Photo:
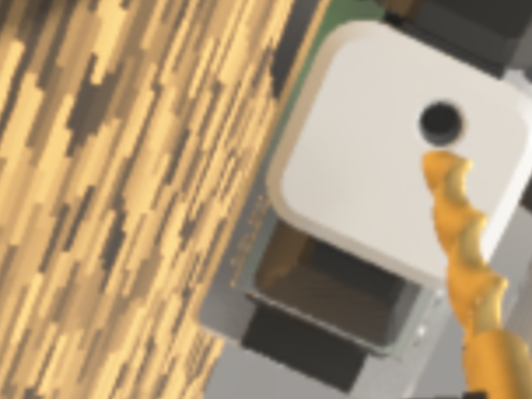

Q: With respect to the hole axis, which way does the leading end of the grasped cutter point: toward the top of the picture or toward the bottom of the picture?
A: Up

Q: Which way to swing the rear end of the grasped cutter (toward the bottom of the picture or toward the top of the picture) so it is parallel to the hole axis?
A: Up

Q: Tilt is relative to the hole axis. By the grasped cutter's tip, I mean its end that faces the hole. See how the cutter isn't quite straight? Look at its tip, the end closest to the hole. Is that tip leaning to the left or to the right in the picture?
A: Left

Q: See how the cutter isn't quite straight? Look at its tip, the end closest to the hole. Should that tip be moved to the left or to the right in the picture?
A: Right

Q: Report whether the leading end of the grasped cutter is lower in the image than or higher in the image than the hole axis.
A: Lower

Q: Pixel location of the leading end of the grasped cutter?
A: (445, 161)

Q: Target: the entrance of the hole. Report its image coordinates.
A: (440, 125)

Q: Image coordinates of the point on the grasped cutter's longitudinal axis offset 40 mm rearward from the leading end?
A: (498, 372)

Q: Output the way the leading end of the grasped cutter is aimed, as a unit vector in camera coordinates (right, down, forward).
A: [-0.06, -0.55, 0.83]

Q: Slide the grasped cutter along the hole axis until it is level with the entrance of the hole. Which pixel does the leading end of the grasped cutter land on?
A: (441, 137)

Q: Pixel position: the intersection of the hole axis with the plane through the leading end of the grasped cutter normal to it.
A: (444, 146)

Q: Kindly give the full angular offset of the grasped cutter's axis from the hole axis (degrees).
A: 17 deg
